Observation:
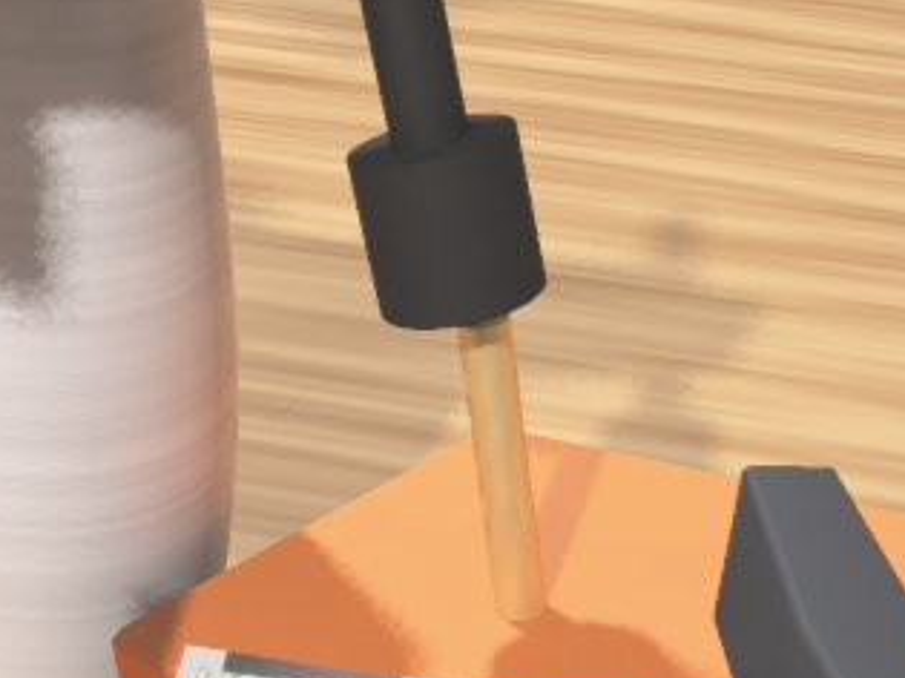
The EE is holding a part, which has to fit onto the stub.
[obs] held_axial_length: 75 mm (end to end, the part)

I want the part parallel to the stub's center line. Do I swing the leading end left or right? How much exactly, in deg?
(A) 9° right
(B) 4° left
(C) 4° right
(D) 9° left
B

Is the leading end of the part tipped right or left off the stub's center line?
Right

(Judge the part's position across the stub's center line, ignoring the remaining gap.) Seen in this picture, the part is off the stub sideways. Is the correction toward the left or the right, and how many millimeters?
Toward the right, 1.6 mm
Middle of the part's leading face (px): [463, 299]
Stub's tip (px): [483, 319]
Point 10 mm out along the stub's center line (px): [470, 221]
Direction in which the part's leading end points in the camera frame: [0.23, 0.92, 0.32]
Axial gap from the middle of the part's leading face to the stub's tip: 2.6 mm
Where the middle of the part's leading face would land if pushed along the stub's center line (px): [466, 324]
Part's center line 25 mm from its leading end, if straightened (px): [429, 44]
